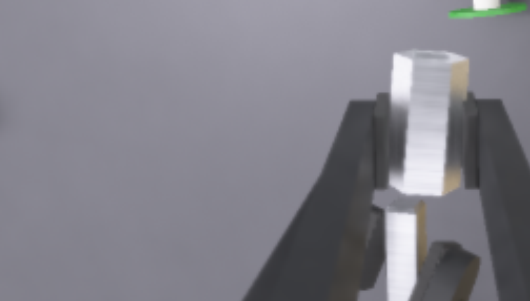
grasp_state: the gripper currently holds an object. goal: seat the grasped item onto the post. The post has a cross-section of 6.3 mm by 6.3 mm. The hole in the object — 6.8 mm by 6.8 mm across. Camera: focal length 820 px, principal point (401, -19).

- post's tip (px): (405, 203)
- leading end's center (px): (422, 185)
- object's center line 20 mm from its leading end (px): (430, 78)
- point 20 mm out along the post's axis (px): (402, 99)
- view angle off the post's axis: 69.7°
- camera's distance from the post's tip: 16.1 cm
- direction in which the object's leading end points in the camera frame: [-0.07, 0.99, 0.07]
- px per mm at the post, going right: 5.3
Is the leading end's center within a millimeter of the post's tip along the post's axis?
no
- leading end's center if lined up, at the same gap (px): (404, 180)
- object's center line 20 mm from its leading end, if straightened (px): (419, 79)
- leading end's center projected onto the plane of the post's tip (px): (422, 208)
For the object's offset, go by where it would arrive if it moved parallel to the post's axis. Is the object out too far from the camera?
No
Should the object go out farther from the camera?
Yes
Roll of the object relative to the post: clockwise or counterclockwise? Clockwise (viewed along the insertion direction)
counterclockwise
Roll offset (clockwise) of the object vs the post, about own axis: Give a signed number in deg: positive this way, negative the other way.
-17.7
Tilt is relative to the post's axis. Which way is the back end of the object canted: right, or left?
It's canted right.
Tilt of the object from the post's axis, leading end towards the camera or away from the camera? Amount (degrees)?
towards, 1.0°
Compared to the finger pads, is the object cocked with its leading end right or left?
left
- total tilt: 5.5°
